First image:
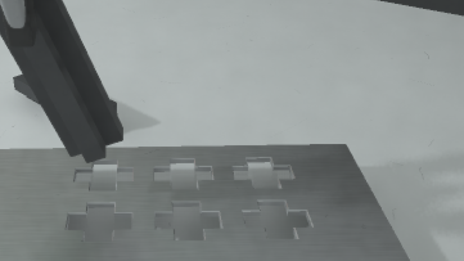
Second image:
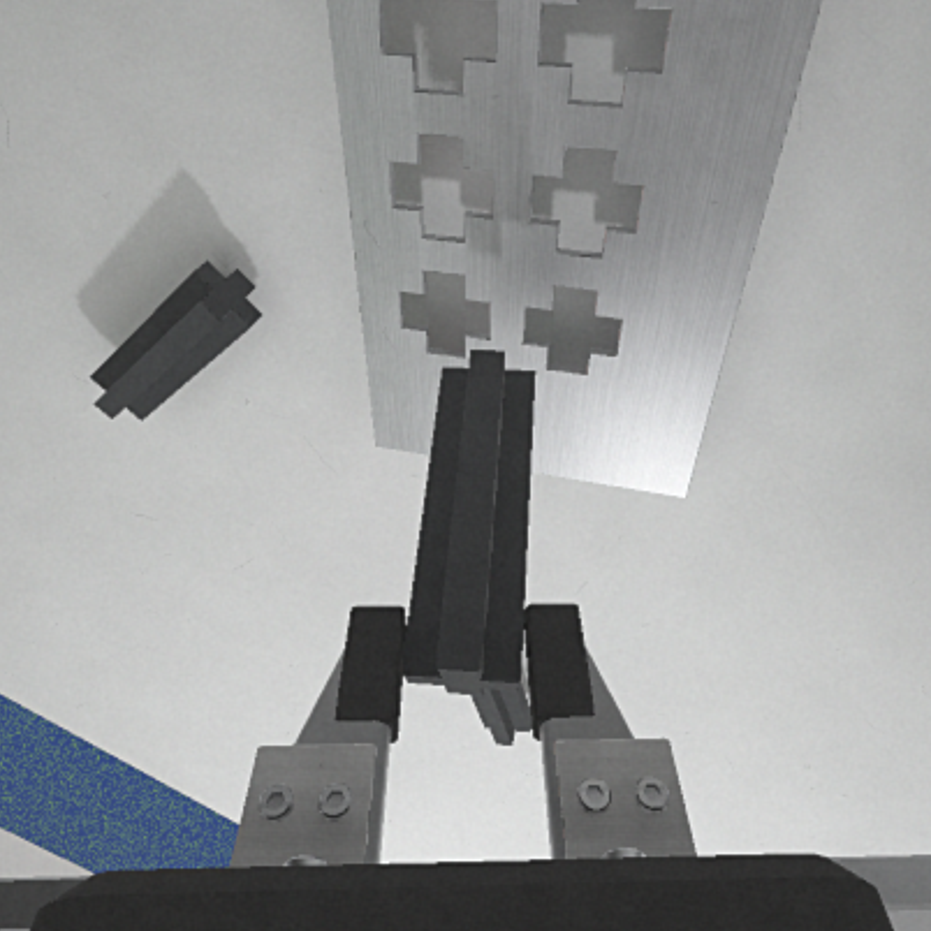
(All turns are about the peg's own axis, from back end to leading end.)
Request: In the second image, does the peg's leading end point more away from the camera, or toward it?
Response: away

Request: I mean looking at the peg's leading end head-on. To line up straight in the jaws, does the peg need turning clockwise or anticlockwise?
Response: anticlockwise

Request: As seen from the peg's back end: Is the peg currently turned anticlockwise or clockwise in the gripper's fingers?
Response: anticlockwise

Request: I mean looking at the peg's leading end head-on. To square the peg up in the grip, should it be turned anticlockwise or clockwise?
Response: anticlockwise

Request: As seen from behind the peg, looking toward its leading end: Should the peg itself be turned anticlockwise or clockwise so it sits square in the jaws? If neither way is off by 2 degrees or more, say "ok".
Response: clockwise

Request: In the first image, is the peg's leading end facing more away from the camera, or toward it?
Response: away
